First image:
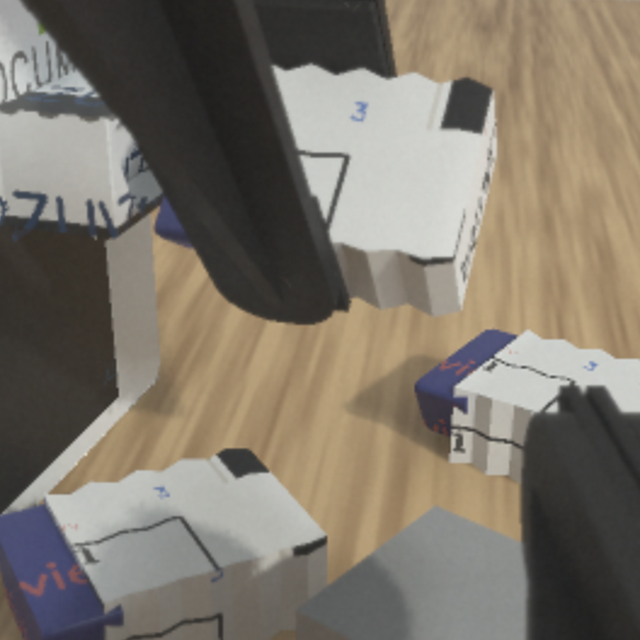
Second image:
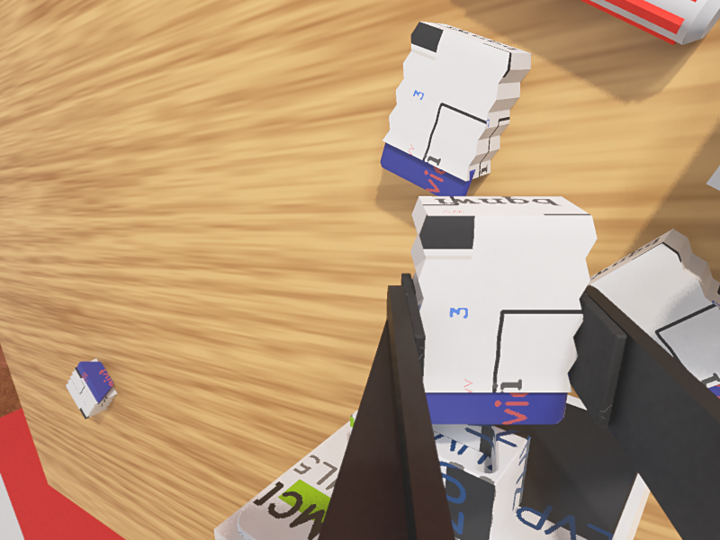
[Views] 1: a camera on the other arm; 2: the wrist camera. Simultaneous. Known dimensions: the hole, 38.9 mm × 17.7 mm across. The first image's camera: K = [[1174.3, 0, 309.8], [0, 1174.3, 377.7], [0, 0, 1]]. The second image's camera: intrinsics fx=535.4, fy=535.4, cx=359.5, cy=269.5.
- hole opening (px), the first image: (164, 147)
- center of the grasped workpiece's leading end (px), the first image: (194, 169)
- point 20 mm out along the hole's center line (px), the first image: (263, 156)
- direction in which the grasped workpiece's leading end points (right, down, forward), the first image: [-0.95, -0.15, 0.27]
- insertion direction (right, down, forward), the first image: [-0.95, -0.14, 0.28]
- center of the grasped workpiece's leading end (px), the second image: (480, 405)
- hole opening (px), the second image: (437, 424)
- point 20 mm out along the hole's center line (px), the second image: (441, 360)
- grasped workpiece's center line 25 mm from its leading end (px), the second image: (489, 314)
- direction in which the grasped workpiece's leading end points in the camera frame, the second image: [0.00, 0.94, 0.35]
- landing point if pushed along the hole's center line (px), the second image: (476, 442)
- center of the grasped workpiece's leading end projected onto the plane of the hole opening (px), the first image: (137, 163)

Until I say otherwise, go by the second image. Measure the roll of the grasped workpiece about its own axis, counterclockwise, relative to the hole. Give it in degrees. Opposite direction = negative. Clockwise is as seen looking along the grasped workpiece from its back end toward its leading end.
37

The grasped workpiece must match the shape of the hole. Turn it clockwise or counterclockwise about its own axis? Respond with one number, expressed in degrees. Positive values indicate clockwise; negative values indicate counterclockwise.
37

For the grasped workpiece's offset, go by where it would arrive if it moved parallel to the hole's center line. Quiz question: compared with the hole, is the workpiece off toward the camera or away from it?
Toward it

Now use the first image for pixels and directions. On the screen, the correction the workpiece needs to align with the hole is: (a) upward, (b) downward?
(a) upward
